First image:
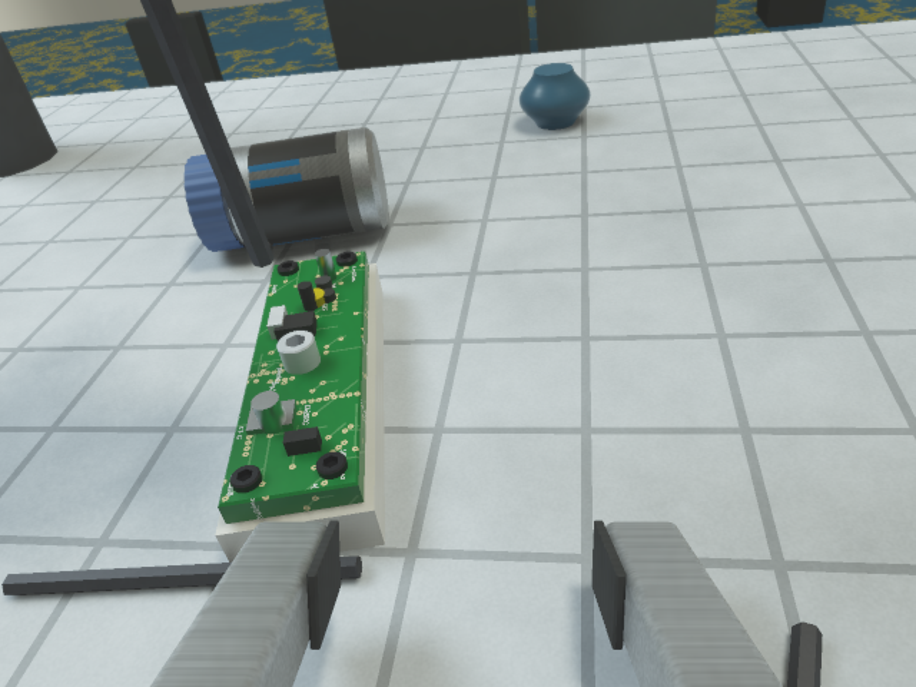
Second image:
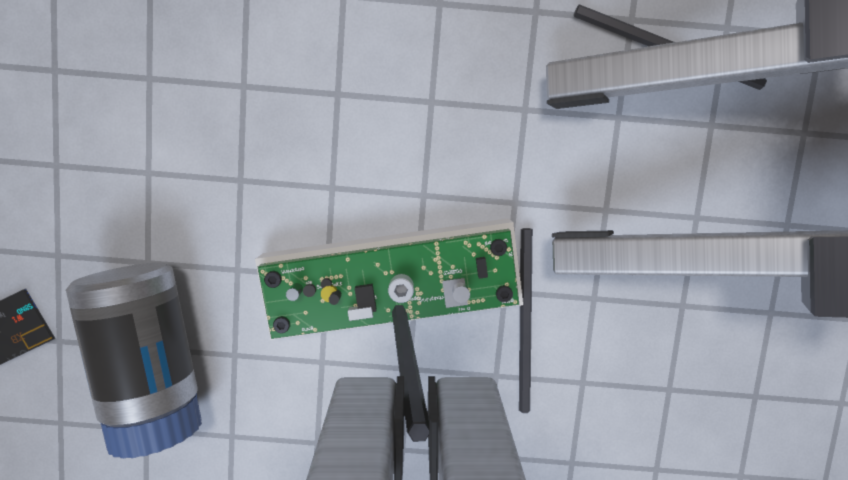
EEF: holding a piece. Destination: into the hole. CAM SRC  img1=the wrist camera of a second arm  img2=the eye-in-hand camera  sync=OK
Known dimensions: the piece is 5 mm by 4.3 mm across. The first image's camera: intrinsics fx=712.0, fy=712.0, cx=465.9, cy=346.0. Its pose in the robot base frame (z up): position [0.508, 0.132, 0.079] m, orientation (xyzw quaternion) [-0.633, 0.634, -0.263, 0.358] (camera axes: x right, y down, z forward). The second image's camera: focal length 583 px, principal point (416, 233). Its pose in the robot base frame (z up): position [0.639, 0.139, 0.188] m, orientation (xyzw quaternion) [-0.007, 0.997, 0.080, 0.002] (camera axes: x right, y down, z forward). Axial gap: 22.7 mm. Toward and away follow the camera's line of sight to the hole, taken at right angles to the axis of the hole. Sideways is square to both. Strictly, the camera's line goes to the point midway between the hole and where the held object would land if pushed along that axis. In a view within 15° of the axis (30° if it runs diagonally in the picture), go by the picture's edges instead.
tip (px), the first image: (264, 262)
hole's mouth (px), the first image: (295, 340)
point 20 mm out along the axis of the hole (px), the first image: (271, 271)
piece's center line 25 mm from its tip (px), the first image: (223, 163)
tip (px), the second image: (399, 311)
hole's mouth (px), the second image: (400, 290)
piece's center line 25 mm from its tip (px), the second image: (403, 337)
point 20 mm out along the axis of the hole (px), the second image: (399, 305)
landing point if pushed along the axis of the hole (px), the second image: (401, 293)
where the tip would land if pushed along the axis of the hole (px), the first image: (291, 341)
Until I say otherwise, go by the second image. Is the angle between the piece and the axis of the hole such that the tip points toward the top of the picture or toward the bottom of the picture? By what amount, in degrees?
1° up
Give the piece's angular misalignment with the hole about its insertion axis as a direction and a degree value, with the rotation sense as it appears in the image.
clockwise 8 deg
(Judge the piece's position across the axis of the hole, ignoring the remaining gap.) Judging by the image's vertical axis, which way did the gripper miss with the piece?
Down
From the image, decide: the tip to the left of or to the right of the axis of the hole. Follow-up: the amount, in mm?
0.0 mm
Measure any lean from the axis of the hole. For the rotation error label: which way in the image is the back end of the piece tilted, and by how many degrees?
Right, 5°
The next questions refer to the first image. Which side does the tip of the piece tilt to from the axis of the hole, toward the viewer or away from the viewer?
away
